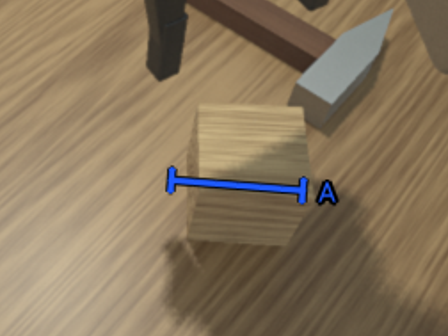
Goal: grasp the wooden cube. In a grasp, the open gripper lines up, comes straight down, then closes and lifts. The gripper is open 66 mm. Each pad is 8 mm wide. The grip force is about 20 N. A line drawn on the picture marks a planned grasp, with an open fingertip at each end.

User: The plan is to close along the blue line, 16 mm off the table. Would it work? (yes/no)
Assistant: yes
